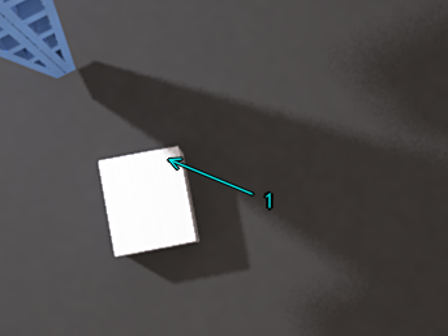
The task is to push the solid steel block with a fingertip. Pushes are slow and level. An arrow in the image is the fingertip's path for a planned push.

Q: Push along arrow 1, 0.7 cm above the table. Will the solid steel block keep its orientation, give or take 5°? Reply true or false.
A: false
